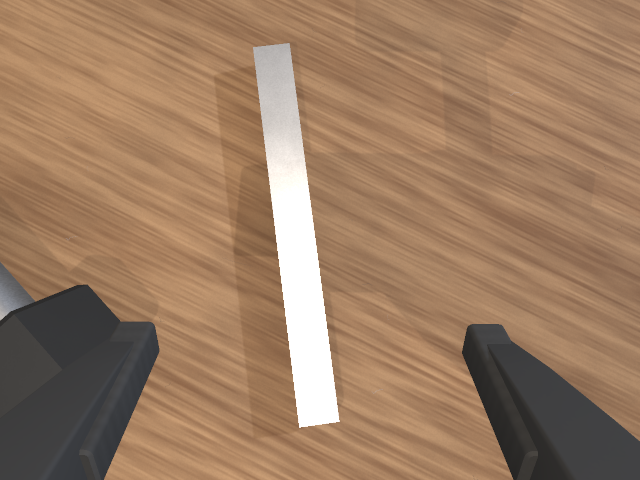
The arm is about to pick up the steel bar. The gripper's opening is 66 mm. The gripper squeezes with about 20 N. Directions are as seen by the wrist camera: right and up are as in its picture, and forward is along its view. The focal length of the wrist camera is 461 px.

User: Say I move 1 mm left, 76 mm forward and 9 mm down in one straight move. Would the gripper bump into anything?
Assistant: No

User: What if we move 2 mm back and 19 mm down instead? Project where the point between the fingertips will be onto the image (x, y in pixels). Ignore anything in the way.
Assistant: [311, 431]

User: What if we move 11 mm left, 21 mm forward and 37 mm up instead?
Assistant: [270, 177]
